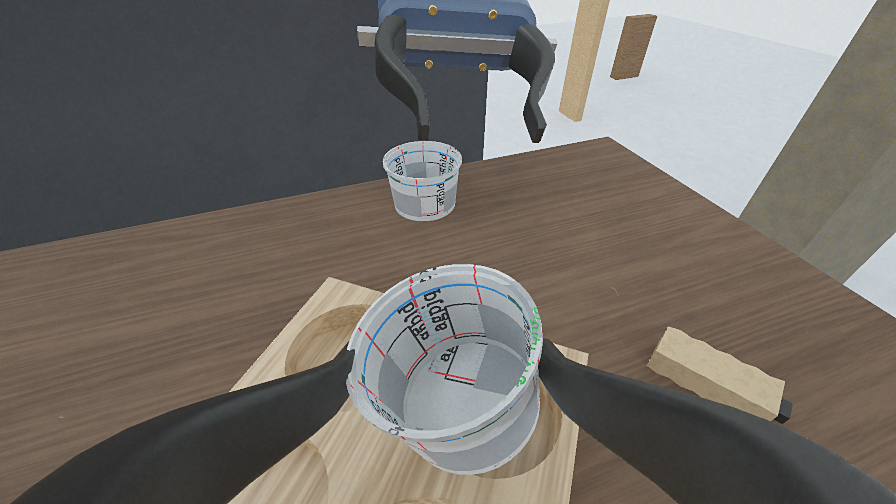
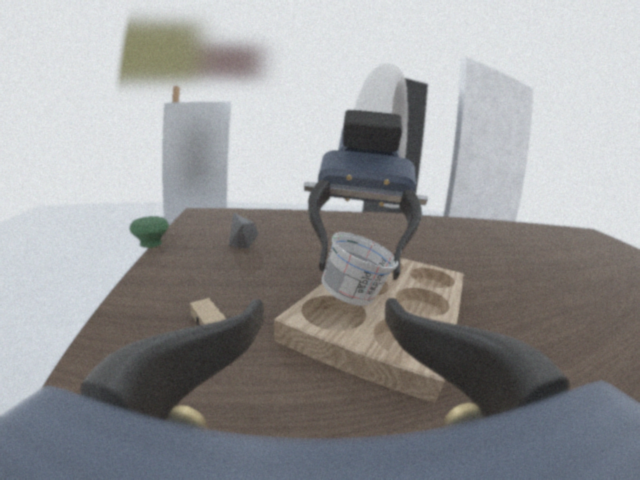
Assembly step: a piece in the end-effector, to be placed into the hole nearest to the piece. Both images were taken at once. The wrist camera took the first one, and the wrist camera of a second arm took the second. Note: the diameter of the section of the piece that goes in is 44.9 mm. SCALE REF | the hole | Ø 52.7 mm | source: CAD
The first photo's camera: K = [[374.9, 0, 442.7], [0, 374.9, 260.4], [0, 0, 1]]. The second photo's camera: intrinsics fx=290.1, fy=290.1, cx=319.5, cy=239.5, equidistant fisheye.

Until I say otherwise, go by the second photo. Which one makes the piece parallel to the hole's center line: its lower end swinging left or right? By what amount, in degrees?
right, 15°
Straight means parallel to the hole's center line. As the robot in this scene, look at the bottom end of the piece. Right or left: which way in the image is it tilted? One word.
left
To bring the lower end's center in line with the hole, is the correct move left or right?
left
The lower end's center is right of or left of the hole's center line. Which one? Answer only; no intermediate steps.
right
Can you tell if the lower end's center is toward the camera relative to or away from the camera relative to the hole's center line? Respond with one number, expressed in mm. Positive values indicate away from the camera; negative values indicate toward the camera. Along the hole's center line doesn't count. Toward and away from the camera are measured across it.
+8.4
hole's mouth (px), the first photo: [490, 401]
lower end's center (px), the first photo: [469, 399]
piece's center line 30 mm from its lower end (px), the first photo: [444, 348]
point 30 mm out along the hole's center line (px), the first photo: [496, 357]
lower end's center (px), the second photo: [348, 288]
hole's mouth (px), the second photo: [334, 311]
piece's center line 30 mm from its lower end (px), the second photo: [362, 256]
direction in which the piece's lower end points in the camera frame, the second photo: [-0.33, 0.88, 0.34]
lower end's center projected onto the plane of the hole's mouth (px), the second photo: [345, 307]
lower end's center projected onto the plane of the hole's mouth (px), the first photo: [468, 424]
